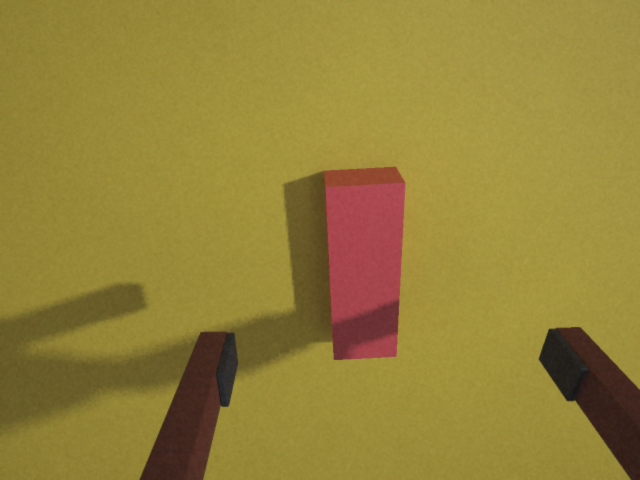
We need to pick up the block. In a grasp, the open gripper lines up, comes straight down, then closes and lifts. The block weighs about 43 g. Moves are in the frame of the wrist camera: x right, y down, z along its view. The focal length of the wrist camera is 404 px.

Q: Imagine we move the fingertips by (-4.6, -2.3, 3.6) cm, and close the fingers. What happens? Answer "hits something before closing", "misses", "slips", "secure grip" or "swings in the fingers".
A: hits something before closing
